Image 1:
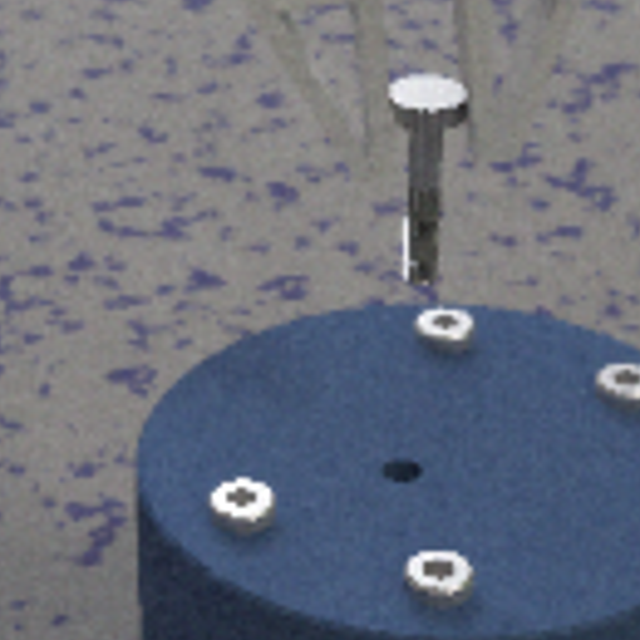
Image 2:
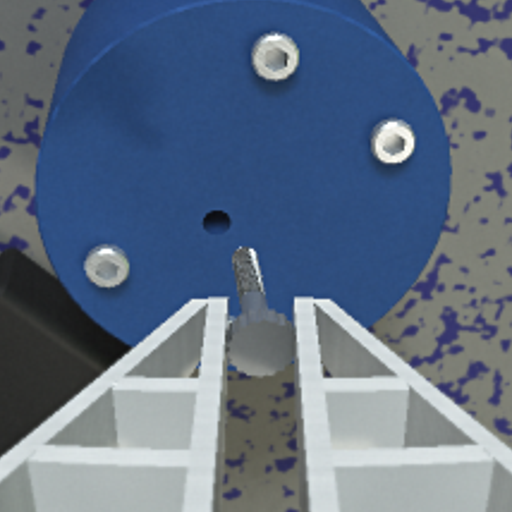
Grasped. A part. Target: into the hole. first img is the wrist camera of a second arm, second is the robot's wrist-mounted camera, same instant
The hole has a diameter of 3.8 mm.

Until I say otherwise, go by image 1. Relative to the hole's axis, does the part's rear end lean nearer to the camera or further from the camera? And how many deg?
0°
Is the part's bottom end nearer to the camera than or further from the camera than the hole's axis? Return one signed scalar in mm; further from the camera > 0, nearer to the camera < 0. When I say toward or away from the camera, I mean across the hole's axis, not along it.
5.0
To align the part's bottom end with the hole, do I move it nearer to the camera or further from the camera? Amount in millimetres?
nearer, 5.0 mm
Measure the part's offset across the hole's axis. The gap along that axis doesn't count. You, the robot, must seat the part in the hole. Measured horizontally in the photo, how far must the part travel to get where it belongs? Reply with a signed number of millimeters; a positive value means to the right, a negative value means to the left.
-1.3 mm
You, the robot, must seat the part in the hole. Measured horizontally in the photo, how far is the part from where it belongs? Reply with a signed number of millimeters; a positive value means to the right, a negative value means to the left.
+1.3 mm
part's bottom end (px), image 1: [421, 278]
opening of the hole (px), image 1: [401, 470]
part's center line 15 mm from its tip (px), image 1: [426, 130]
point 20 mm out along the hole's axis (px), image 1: [406, 281]
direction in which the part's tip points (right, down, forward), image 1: [0.01, 0.89, 0.46]
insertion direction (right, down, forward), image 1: [0.01, 0.89, 0.46]
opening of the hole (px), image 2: [216, 222]
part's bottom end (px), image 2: [244, 257]
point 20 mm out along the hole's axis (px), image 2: [228, 302]
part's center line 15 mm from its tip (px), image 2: [258, 329]
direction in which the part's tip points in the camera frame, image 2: [-0.11, -0.37, 0.92]
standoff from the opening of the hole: 17.6 mm
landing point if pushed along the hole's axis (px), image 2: [231, 190]
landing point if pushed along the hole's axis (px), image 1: [416, 441]
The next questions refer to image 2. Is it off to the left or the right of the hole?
right
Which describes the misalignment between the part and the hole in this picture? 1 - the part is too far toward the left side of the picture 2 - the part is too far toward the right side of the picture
2
